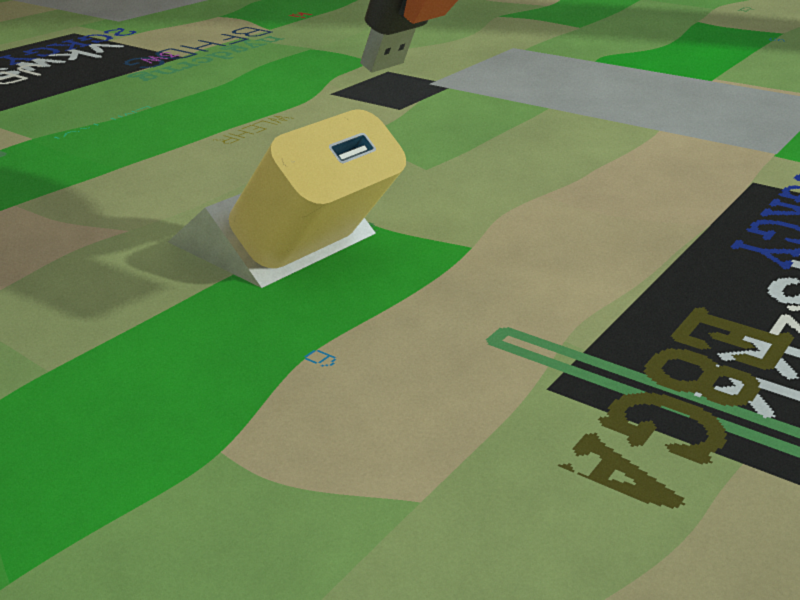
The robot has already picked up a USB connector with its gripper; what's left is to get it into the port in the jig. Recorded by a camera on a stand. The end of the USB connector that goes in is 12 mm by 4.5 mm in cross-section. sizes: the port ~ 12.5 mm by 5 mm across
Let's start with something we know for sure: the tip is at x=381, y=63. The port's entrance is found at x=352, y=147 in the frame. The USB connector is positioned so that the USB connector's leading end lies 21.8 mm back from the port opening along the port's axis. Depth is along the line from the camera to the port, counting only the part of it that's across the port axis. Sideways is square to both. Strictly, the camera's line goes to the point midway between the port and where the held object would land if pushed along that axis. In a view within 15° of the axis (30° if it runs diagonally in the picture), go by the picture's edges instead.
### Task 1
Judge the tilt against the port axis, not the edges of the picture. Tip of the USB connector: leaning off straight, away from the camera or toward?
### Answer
Toward

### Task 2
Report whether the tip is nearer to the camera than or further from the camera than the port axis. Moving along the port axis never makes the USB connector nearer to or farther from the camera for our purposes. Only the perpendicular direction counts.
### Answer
further

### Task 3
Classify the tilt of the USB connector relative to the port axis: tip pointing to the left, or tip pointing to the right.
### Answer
right

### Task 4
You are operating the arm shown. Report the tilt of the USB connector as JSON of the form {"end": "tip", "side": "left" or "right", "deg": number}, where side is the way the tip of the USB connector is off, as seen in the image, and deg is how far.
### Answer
{"end": "tip", "side": "right", "deg": 13}

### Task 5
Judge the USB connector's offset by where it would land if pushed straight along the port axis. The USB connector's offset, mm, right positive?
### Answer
-6 mm

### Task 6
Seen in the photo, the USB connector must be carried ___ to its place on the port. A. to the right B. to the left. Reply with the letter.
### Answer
A
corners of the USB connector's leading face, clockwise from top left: x=359, y=63, x=391, y=53, x=403, y=63, x=371, y=73
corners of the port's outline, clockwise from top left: x=330, y=146, x=363, y=134, x=374, y=148, x=341, y=161
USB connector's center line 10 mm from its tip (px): x=393, y=28
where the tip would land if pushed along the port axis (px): x=345, y=117
